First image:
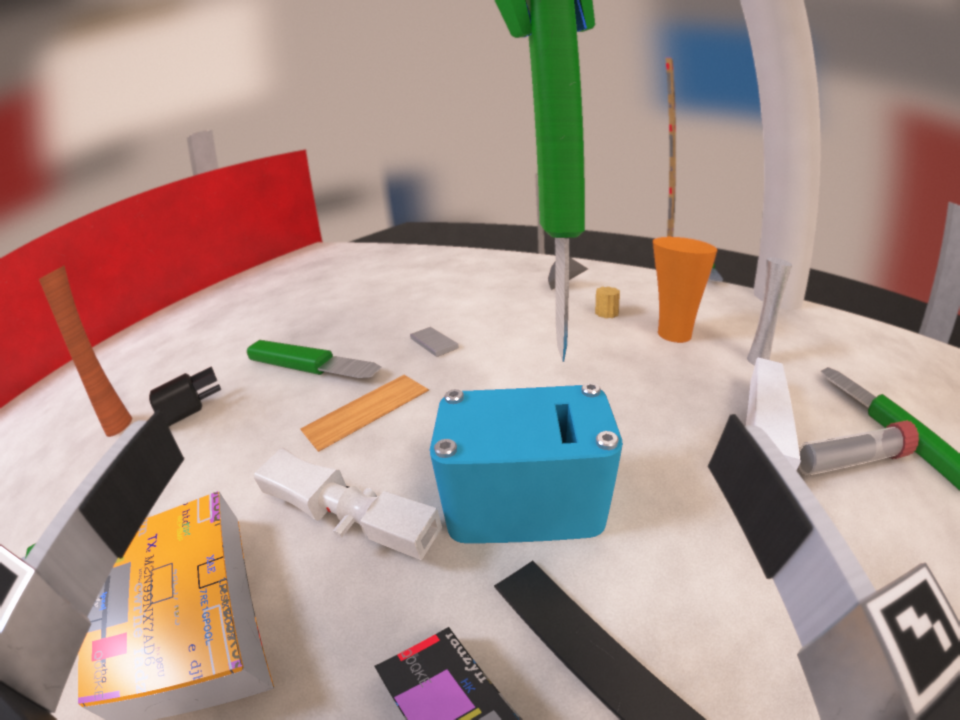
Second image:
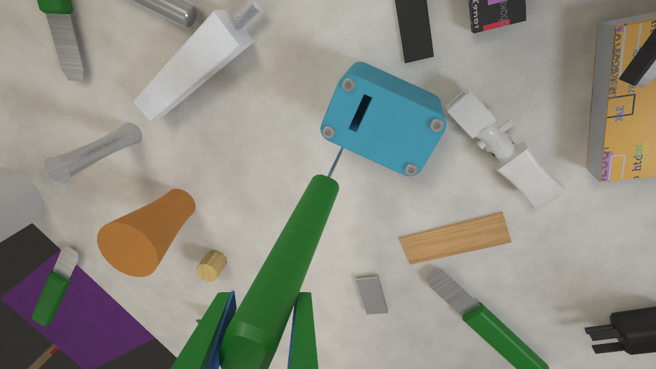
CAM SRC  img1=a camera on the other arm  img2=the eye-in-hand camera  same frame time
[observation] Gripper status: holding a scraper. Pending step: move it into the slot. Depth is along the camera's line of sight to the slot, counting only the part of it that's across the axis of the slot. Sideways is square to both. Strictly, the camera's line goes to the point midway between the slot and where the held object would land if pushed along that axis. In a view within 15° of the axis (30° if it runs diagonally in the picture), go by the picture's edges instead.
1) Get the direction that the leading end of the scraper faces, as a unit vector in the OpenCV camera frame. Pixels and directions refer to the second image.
[0.20, -0.44, 0.88]

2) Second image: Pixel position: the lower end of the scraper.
[339, 156]

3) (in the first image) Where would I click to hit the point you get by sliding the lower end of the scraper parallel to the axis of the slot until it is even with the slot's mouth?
[559, 385]

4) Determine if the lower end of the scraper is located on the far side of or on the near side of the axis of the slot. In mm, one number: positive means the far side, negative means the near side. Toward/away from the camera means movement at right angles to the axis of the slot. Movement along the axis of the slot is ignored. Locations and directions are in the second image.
+21

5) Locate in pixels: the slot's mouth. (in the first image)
[565, 421]

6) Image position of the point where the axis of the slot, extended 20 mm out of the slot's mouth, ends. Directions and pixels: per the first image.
[567, 369]

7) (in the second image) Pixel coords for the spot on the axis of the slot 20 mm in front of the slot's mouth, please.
[355, 125]

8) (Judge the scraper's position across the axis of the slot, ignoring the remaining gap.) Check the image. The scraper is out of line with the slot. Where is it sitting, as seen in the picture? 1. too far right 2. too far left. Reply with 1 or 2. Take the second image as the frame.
2

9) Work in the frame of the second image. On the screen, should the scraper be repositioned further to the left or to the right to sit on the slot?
It should be repositioned further to the right.

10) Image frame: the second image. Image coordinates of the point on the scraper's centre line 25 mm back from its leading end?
[330, 176]

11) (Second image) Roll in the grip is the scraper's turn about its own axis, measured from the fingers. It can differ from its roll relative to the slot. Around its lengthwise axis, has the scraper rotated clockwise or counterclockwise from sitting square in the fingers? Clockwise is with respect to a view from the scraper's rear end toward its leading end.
clockwise

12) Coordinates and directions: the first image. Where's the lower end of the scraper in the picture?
[560, 353]

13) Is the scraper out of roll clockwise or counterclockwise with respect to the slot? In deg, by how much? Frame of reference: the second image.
1.8° counterclockwise

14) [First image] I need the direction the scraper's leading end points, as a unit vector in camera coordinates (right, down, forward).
[0.08, 0.85, 0.52]

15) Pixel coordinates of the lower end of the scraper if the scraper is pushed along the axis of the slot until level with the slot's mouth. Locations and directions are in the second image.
[343, 147]

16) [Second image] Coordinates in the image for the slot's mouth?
[359, 113]

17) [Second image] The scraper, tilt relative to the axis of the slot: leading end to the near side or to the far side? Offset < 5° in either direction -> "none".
none

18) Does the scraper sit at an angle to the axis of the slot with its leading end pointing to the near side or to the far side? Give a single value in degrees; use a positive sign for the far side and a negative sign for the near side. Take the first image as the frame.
+0.5
